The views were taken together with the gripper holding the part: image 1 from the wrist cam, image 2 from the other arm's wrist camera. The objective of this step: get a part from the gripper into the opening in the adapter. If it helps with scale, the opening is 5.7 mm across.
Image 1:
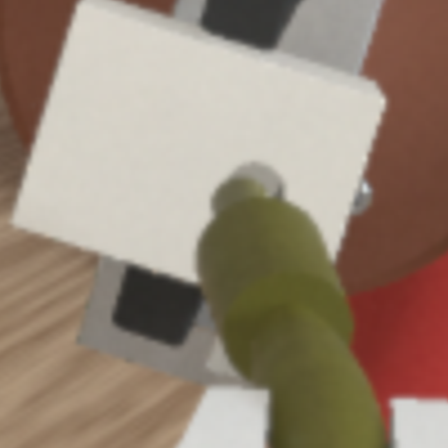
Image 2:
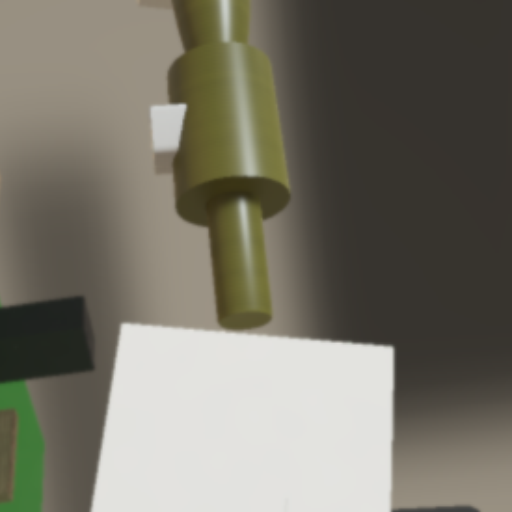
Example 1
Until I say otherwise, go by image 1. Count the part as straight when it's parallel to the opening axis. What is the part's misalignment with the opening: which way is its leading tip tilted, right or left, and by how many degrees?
Left, 8 degrees
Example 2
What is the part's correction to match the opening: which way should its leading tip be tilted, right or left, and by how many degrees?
Right, 8 degrees
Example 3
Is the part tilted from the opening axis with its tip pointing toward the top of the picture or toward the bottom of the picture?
Up
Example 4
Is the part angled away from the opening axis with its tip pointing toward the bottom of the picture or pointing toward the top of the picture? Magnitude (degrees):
Up, 14°
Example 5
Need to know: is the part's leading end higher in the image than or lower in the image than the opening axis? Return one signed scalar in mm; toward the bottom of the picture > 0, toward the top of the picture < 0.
-0.4
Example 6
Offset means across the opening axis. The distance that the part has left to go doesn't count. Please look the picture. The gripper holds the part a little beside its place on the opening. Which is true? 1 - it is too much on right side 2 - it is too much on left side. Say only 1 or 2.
2
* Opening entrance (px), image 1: (254, 193)
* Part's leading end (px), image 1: (239, 201)
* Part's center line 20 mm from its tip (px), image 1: (275, 299)
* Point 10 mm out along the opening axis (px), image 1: (255, 210)
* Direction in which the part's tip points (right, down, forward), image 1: [-0.19, -0.28, 0.94]
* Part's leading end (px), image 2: (245, 321)
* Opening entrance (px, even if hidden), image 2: (239, 385)
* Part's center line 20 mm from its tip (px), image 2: (224, 127)
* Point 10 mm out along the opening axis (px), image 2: (248, 290)
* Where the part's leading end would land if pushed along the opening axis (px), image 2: (238, 393)
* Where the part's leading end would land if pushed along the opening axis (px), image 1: (239, 189)
